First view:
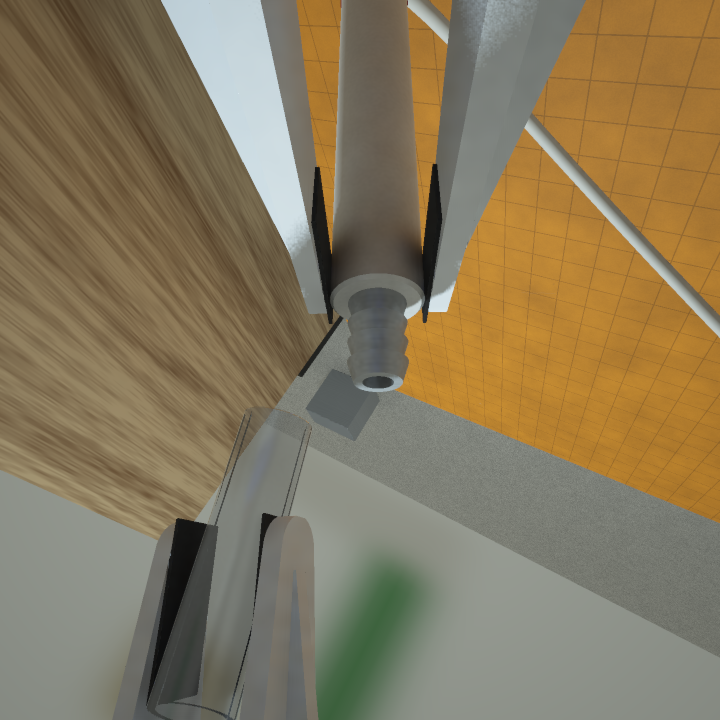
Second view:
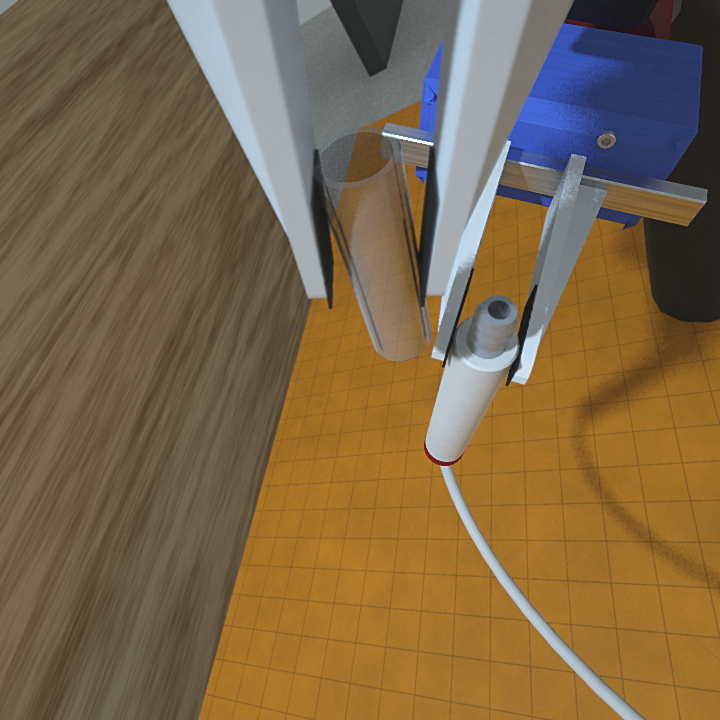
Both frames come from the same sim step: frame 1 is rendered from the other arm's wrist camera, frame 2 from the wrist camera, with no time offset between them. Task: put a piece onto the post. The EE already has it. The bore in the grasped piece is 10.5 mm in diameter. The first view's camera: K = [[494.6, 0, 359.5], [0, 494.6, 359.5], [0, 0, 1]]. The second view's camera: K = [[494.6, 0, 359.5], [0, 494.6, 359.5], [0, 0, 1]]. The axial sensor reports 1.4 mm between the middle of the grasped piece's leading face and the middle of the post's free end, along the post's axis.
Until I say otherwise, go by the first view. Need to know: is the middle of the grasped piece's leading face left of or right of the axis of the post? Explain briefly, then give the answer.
Leading end at (279, 420), post at (378, 382)
Gap along the axis ≈ 1.4 mm
Pushed straight on, it lands at (279, 413)
Its miss has a component of 96.7 px left
Scale that way ≈ 5.82 px/mm
Offset = 96.7 / 5.82 = 16.6 mm
So: left
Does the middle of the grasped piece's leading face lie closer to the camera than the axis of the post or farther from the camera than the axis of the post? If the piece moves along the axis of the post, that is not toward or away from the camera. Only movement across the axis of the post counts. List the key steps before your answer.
The first view: leading end at (279, 420), post at (378, 382)
The second view: leading end at (401, 336), post at (499, 309)
Let g be the gap along the axis, d the offset away from the first view's camera, and s the offset to the right in the first view
s ≈ -16.6 mm
In the first view it looks 6.7 mm out along the axis: 0.92 g + 0.39 d + 0.05 s = 6.7
In the second view it looks -12.2 mm out along the axis: 0.56 g - 0.83 d - 0.01 s = -12.2
Solving: g = 1.5 mm, d = 15.9 mm
So: farther
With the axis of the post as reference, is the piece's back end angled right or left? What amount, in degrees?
left, 11 degrees
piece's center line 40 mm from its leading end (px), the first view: (204, 669)
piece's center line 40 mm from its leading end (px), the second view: (363, 188)
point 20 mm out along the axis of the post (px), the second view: (522, 253)
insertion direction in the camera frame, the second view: [0.04, 0.44, 0.90]
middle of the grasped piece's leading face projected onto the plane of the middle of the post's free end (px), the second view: (401, 339)
